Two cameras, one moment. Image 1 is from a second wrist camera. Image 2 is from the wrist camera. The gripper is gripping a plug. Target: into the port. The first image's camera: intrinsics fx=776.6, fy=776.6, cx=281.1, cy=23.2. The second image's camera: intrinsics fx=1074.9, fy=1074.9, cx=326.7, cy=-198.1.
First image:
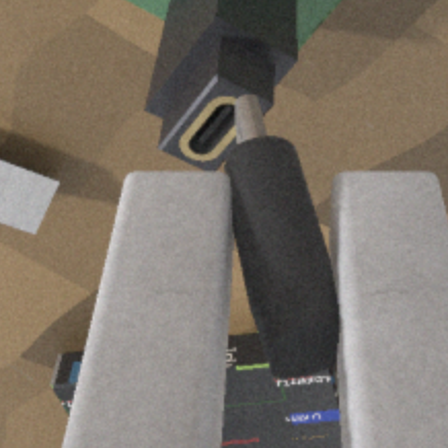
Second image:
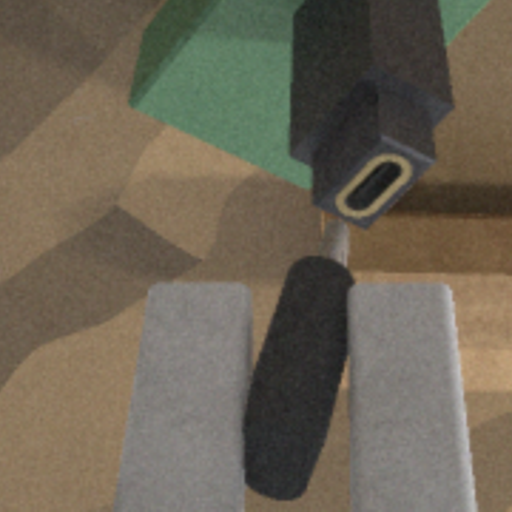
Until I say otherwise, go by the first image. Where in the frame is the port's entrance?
[214, 129]
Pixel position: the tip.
[246, 119]
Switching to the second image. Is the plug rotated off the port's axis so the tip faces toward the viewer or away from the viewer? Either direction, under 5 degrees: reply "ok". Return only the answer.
away
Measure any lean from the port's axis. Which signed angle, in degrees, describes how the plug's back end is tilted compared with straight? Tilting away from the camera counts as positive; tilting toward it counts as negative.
-9°
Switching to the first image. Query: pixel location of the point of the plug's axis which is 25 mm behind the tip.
[303, 337]
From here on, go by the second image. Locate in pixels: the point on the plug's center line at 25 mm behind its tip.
[276, 449]
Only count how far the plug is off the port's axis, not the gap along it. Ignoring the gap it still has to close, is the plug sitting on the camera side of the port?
No
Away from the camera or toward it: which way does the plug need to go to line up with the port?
toward
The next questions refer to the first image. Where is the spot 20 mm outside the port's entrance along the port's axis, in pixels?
[197, 271]
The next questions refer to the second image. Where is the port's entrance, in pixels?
[373, 186]
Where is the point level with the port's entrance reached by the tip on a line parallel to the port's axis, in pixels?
[336, 217]
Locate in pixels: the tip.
[337, 247]
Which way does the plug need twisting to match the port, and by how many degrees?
Clockwise, 34°
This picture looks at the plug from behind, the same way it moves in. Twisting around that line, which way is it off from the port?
Counterclockwise.
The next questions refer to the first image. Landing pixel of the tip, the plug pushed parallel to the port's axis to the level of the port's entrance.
[248, 95]
